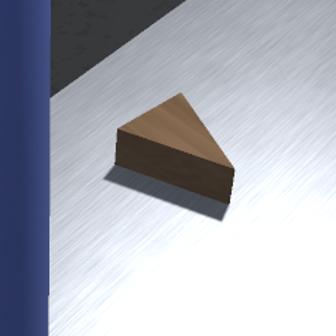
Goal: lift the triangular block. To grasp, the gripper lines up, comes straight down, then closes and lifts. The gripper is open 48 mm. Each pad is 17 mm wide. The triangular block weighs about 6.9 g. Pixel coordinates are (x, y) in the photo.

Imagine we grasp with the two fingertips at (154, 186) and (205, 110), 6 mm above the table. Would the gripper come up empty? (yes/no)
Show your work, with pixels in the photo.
Way in: clear.
The fingers overlap it by 11 mm from their tips.
Width at the pads: 29 mm
Once gripped, the pads press on it head-on.
Weight: about 6.9 g
Center of mass: (175, 147), 3 mm horizontally from the middle of where it's gripped
The pads can hold that.
Answer: no
